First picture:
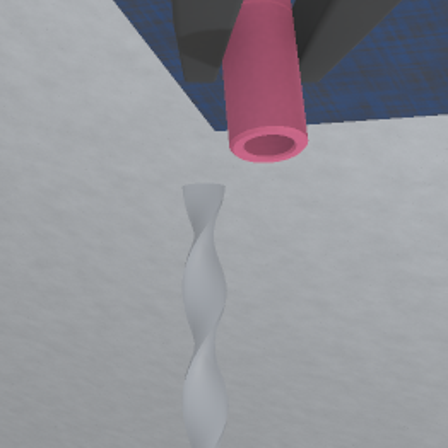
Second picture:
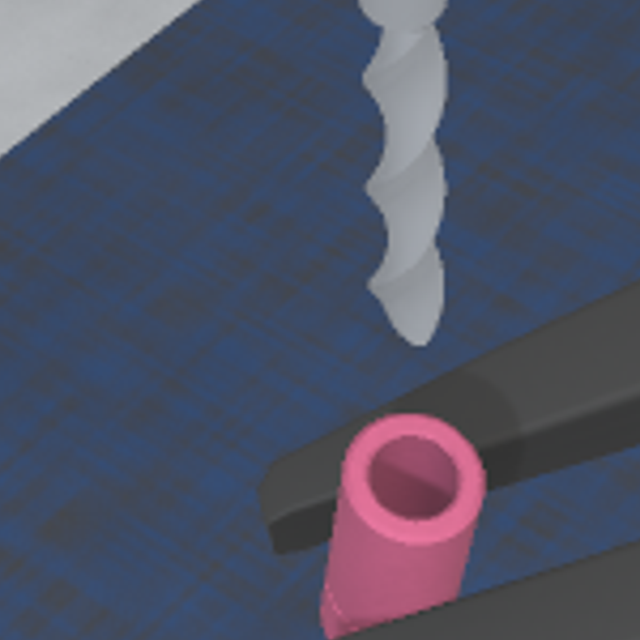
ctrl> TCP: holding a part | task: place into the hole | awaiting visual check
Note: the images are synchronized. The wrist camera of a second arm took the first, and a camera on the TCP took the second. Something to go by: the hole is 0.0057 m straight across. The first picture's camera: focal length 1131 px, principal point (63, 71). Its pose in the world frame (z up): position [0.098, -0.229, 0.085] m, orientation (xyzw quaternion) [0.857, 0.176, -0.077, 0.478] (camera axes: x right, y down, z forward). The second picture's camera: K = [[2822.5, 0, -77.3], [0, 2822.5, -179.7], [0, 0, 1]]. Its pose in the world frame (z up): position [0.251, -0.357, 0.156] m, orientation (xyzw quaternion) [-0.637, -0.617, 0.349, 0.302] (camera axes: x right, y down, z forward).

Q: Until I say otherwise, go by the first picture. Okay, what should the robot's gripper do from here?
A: Tilt the part's back end 4 deg right and 4 deg toward the camera, pivoting on its leading end. Move the part 8 mm right and 3 mm away from the camera. Then guide it straight in.
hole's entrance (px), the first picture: (268, 147)
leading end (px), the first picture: (203, 186)
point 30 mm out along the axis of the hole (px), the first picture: (296, 412)
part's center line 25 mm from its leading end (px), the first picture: (205, 419)
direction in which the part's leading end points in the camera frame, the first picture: [0.05, -0.90, 0.44]
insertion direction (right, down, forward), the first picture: [0.00, -0.86, 0.51]
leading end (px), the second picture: (406, 316)
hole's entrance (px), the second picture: (414, 475)
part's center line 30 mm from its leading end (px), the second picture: (403, 55)
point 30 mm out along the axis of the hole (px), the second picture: (462, 248)
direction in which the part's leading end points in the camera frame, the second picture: [0.14, 0.62, 0.77]
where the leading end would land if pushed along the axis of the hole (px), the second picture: (398, 357)
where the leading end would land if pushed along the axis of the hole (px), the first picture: (200, 139)

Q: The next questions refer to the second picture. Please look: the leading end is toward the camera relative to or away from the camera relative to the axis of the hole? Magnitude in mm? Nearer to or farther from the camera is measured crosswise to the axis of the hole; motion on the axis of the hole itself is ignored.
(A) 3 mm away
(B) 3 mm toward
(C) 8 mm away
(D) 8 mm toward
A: C

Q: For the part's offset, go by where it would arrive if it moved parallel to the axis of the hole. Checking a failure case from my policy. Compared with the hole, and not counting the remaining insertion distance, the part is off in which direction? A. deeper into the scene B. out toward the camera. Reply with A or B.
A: A
